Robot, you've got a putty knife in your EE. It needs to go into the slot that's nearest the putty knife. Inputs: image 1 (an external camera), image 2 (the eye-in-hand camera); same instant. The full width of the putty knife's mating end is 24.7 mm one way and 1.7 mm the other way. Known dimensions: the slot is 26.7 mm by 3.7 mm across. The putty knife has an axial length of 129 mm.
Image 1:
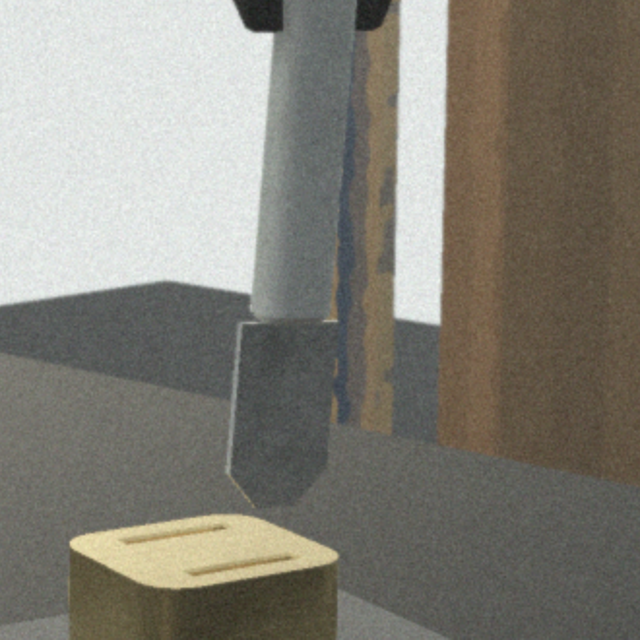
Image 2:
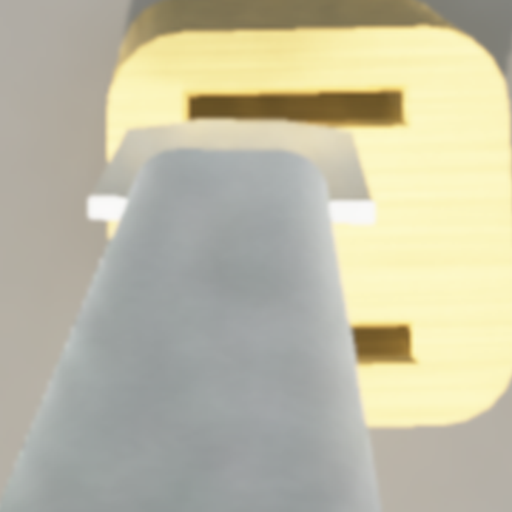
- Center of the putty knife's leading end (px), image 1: (273, 506)
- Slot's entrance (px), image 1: (242, 564)
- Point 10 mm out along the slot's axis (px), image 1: (243, 518)
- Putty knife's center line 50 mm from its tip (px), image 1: (292, 279)
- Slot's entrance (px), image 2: (296, 108)
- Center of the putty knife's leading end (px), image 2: (240, 124)
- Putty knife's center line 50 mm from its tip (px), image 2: (227, 238)
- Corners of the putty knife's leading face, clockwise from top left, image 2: (199, 119), (281, 120), (281, 128), (199, 127)
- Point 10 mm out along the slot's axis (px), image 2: (303, 125)
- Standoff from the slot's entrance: 11.8 mm
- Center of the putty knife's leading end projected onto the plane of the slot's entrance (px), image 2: (236, 103)
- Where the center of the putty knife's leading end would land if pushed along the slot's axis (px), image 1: (272, 560)
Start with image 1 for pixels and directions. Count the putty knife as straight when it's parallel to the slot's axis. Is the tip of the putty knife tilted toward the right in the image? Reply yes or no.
no
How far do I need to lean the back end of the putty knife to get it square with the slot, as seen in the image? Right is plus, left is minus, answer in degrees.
-4°
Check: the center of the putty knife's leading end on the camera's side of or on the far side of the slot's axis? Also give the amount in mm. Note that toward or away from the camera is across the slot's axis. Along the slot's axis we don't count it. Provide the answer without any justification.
Far side, 3.3 mm
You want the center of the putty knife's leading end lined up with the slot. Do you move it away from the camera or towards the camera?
Towards
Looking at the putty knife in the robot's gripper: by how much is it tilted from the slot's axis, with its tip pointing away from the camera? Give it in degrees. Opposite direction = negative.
-1
